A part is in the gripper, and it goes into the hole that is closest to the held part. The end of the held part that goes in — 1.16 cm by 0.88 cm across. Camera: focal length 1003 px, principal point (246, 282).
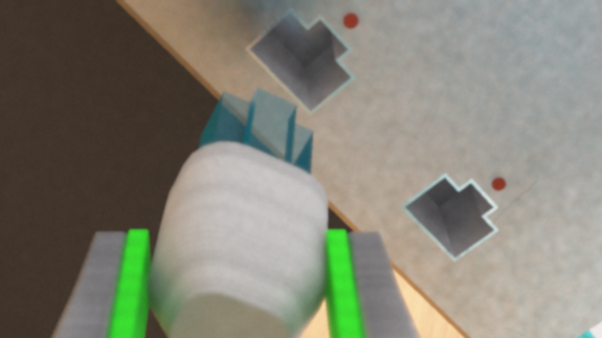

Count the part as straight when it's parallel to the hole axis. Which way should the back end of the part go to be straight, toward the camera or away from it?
Toward the camera, by 4.7°.
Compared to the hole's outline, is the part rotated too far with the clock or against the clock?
against
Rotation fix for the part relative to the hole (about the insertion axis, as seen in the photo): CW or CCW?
CW
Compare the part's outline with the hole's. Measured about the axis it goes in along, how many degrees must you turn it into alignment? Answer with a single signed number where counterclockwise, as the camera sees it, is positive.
-21.8 degrees
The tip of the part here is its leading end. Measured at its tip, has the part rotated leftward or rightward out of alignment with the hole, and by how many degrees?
Rightward, 5.2°
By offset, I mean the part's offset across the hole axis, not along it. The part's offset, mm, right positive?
-6.0 mm
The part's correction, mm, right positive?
6.0 mm
